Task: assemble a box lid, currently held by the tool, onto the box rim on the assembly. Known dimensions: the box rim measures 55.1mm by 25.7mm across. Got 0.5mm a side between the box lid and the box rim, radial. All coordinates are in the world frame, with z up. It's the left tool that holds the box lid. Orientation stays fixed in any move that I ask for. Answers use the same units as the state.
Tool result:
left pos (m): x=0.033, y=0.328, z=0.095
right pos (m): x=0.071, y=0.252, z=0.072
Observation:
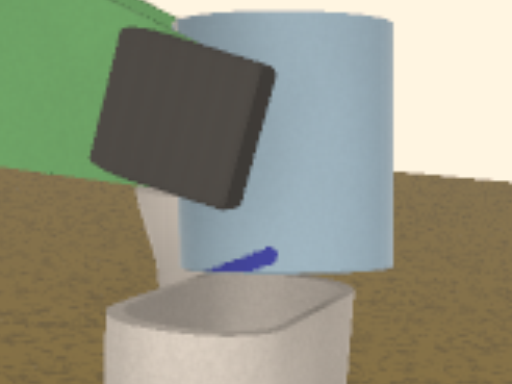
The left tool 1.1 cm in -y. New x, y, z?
x=0.033, y=0.317, z=0.095
